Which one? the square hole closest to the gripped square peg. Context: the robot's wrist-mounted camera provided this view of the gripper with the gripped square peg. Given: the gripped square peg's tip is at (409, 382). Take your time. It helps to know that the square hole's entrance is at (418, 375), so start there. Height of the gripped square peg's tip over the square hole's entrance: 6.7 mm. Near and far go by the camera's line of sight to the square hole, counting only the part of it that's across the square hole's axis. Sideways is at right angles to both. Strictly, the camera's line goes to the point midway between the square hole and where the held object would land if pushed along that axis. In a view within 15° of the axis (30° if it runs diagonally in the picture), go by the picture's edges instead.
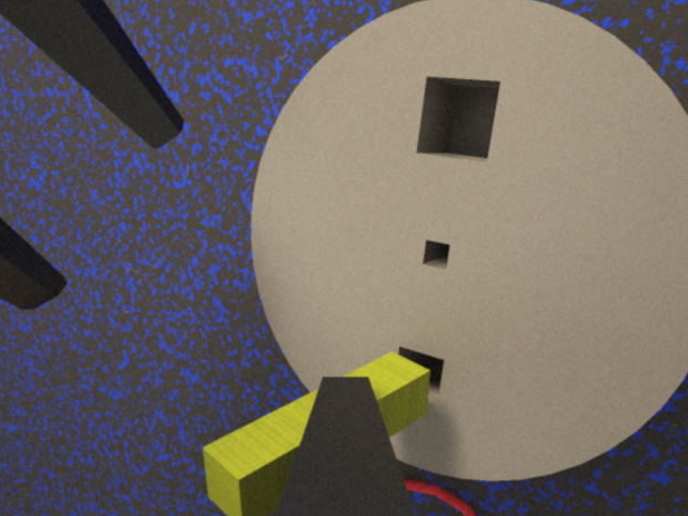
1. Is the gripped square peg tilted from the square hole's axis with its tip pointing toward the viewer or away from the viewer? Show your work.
If it were straight, the gripped square peg would be seen about 32° from end-on
It's seen about 49° from end-on
Its back end leans 49 - 32 = 17° away from the viewer, so its tip points toward the viewer
Final answer: Toward

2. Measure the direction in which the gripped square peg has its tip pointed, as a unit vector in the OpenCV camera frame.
[0.73, -0.27, 0.63]

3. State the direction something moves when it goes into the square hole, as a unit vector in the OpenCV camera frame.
[0.50, -0.18, 0.85]

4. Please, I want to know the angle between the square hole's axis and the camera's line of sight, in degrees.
31°

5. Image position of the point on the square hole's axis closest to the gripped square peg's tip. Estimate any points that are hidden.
(409, 382)

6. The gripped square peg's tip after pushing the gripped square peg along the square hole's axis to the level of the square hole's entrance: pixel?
(417, 375)
